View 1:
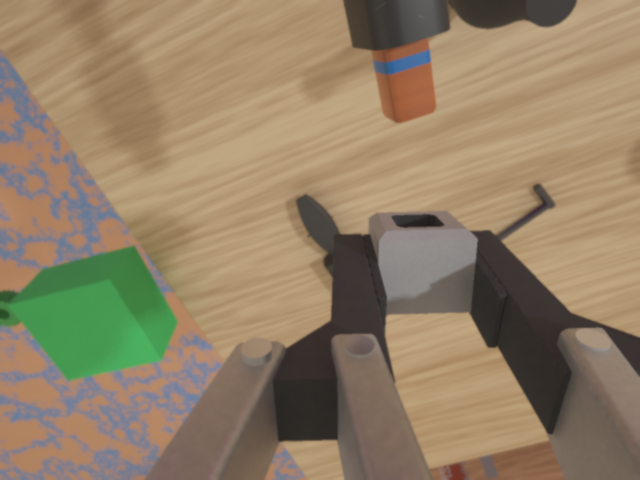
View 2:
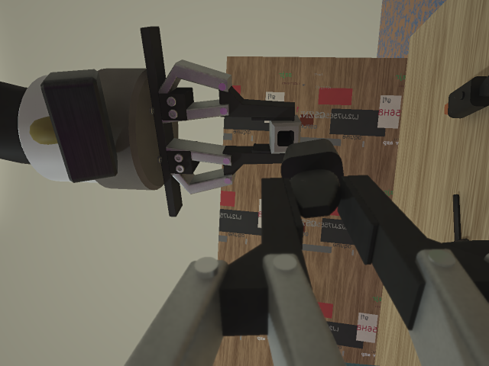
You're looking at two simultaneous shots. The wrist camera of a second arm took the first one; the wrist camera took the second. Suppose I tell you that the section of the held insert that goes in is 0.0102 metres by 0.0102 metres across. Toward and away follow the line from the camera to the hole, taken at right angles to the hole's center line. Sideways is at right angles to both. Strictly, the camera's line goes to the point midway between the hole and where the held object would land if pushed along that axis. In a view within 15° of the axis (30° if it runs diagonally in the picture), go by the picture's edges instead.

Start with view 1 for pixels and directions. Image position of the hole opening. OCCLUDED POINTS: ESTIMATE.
(416, 220)

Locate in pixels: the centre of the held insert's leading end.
(409, 114)

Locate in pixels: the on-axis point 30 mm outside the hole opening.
(423, 78)

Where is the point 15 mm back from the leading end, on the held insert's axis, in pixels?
(398, 45)

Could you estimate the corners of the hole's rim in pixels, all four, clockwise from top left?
(389, 215), (434, 213), (446, 226), (397, 228)

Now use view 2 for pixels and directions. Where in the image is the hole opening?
(285, 138)

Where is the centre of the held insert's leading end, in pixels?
(309, 151)

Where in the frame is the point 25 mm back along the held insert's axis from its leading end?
(310, 159)

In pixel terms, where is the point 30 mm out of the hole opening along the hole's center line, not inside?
(292, 157)

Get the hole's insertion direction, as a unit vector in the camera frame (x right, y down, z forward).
[-0.01, -0.46, 0.89]

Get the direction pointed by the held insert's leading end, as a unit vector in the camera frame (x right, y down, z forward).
[0.17, -0.25, 0.95]

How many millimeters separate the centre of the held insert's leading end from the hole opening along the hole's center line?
22.5 mm

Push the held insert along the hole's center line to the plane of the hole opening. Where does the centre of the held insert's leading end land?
(302, 137)

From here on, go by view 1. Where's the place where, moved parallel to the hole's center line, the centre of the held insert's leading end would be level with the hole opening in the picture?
(405, 208)

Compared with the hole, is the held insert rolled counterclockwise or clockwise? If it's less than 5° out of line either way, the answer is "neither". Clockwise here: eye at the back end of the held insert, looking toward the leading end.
counterclockwise

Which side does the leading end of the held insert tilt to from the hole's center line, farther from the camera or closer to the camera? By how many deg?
13° farther

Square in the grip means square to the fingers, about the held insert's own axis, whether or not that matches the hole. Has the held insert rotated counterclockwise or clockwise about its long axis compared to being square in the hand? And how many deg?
9° counterclockwise

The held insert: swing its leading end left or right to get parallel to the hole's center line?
left

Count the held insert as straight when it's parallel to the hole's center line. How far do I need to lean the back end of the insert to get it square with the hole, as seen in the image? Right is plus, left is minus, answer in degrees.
11°

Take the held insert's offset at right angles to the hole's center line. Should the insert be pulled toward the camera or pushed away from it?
pulled

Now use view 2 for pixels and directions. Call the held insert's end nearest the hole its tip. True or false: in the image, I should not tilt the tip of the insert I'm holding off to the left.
False

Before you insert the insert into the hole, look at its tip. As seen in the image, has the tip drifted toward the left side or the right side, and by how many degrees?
The right side, 4 degrees
